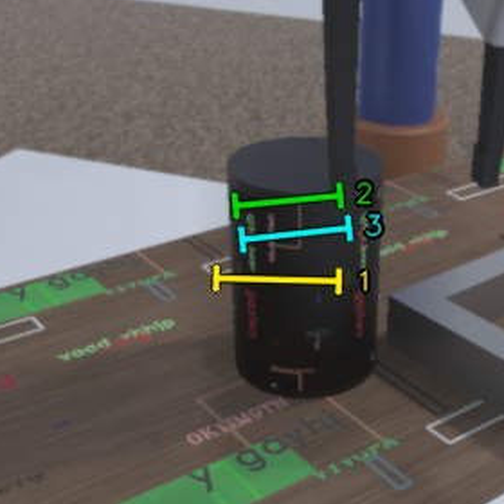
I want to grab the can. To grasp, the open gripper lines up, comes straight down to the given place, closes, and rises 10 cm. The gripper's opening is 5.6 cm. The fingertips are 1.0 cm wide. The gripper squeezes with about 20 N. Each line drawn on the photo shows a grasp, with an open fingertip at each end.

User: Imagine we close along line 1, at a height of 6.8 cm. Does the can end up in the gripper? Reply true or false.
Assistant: false
